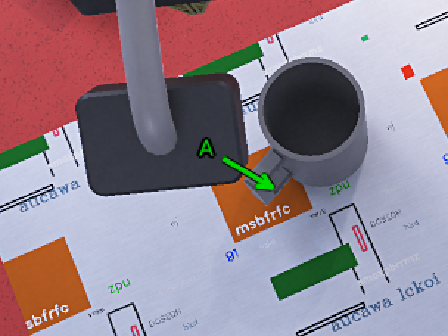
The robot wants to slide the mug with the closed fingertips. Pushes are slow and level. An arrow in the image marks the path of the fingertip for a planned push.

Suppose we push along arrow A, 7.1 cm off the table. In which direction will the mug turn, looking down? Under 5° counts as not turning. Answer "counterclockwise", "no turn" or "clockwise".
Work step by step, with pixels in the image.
The push goes from (224, 159) to (271, 186).
In the image, it goes mostly right.
The center of mass is at (310, 134). Projected to the push's height, it's at (306, 122).
The push's line passes below the center of mass.
Pushing right, below the center of mass, turns it counterclockwise.
Answer: counterclockwise
